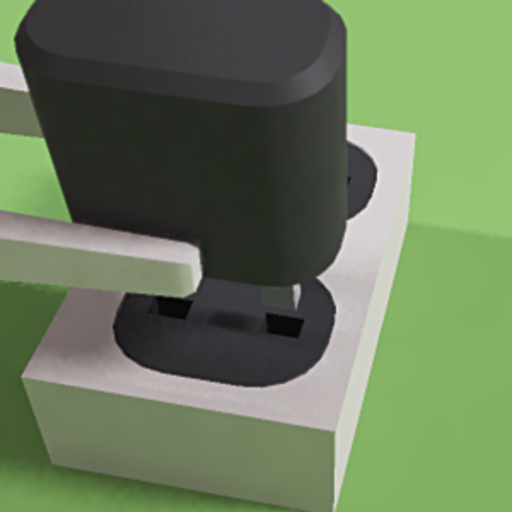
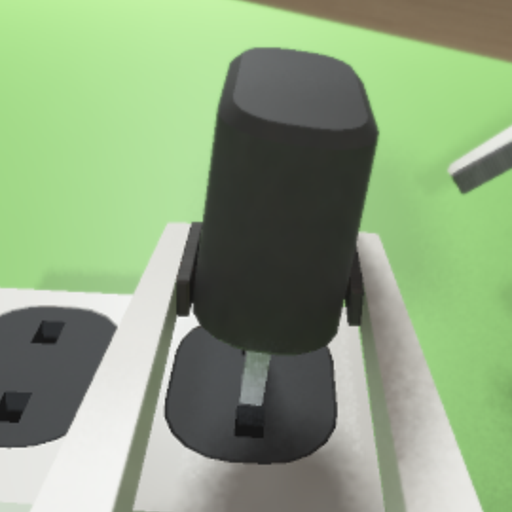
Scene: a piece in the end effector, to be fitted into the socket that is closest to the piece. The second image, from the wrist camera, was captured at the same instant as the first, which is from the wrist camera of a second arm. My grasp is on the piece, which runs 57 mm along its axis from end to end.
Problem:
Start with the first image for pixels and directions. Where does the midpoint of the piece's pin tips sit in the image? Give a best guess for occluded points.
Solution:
[223, 292]
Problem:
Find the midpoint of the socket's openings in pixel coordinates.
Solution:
[225, 316]
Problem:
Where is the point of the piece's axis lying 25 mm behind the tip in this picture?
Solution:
[207, 192]
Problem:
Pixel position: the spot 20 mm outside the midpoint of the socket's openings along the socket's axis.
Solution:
[217, 235]
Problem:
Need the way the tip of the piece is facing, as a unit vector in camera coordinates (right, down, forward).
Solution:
[-0.01, 0.55, 0.83]
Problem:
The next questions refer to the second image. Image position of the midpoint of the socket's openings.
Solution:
[252, 380]
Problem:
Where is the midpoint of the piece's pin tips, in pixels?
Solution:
[253, 353]
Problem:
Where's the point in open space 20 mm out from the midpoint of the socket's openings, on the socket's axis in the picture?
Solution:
[256, 294]
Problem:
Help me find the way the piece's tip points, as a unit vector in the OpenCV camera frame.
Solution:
[-0.14, 0.94, 0.32]
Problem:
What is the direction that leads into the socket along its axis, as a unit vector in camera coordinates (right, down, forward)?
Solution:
[-0.03, 0.95, 0.31]
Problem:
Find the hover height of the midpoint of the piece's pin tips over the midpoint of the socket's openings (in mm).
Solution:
6.3
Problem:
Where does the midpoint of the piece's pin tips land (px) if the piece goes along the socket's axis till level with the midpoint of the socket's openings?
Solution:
[252, 379]
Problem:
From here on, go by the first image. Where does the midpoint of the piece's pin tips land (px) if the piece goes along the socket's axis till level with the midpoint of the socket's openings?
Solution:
[226, 316]
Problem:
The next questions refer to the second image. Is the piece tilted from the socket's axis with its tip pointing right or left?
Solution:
Left
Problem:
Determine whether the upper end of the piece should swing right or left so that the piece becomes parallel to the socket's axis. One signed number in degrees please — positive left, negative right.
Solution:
+6
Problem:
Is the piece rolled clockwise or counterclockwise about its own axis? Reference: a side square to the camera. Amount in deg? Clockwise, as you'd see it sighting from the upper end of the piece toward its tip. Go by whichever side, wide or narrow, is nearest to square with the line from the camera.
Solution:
4 degrees counterclockwise
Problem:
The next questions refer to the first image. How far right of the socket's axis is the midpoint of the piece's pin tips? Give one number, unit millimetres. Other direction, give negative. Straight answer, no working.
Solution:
0.0
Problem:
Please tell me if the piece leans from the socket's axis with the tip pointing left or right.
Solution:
Right
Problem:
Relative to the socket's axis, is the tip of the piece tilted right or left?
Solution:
Right
